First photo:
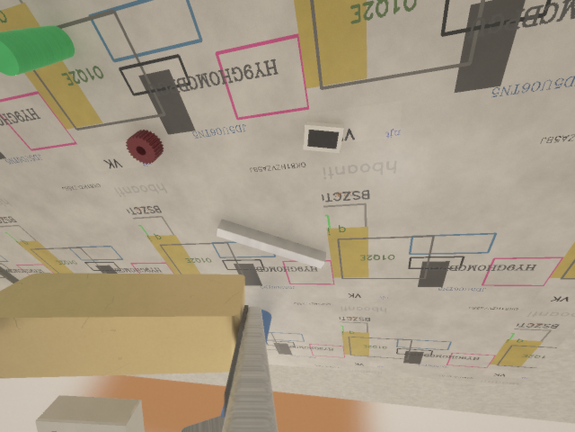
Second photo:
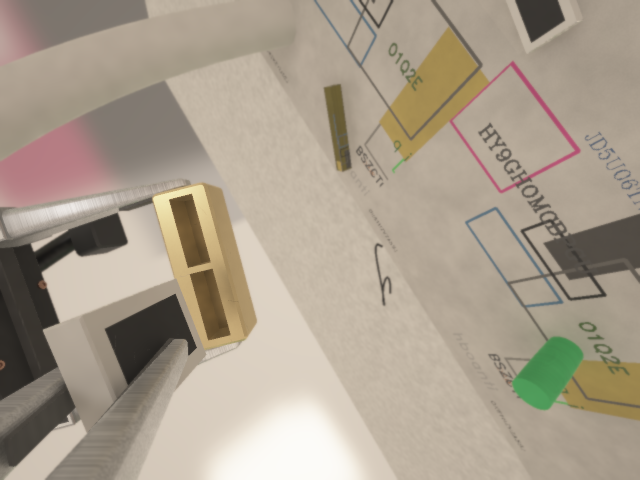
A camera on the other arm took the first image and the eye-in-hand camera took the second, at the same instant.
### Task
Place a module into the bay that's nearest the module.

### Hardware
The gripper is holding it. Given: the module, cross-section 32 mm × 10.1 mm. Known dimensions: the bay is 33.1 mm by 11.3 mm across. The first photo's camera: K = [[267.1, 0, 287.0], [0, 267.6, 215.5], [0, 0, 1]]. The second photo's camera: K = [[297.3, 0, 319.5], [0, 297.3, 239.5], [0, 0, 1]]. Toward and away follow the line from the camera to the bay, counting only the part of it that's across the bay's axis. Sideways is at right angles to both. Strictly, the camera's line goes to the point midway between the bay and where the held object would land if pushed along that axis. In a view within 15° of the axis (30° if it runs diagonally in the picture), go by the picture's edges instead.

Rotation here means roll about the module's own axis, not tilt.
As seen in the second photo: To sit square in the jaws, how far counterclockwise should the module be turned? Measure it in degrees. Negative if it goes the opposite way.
-21.4

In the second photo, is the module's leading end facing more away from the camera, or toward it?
away

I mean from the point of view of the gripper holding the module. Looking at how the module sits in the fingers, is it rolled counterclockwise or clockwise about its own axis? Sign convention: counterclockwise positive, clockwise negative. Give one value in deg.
+21.4

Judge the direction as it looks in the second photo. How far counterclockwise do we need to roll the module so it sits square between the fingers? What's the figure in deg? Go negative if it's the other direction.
-21.4
